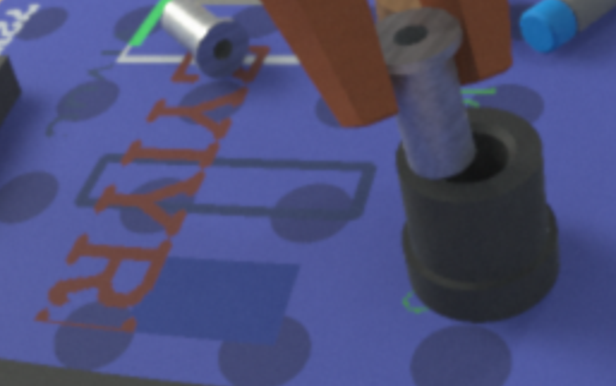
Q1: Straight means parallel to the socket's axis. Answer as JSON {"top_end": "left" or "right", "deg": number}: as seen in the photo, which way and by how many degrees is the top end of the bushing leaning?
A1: {"top_end": "left", "deg": 5}
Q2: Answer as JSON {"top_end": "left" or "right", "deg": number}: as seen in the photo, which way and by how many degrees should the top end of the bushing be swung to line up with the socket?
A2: {"top_end": "right", "deg": 5}
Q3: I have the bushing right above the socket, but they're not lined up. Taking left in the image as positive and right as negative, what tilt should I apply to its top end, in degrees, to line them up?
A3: -5°
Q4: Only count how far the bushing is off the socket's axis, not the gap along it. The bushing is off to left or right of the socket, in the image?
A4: Left
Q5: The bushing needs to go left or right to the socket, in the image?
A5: Right
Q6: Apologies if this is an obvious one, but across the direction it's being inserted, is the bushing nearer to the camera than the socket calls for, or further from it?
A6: nearer
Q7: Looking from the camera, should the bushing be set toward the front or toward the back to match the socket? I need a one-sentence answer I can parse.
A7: It should be set toward the back.
